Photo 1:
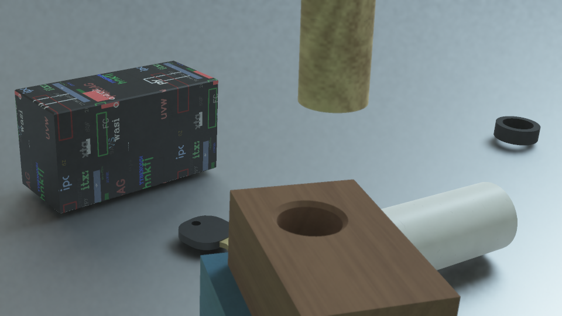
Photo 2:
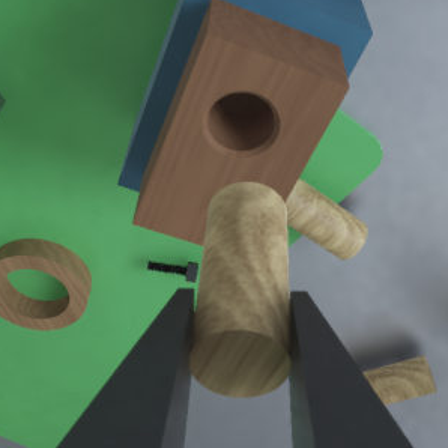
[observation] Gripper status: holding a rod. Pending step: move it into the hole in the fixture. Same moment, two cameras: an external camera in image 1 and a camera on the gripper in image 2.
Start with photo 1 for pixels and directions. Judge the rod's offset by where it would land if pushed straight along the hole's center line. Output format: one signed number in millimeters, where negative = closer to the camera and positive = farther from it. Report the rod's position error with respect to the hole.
-1

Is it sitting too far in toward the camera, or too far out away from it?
Too far in toward the camera

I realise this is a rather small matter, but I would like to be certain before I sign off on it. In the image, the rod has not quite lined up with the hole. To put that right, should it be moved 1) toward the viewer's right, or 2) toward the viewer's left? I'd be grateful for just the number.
2

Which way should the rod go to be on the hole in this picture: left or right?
left
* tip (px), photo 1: [333, 100]
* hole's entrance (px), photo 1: [310, 217]
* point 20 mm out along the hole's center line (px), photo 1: [315, 148]
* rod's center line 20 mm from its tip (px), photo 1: [337, 21]
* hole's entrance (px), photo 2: [241, 125]
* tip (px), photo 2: [247, 214]
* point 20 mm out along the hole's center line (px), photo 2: [239, 169]
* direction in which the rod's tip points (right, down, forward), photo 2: [0.05, -0.58, 0.81]
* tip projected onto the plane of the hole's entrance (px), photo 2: [248, 134]
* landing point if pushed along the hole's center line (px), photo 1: [322, 220]

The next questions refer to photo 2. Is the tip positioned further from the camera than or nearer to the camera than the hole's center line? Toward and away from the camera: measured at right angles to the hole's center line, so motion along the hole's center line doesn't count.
further

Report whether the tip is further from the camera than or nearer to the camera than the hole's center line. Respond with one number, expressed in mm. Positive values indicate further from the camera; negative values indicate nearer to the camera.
3
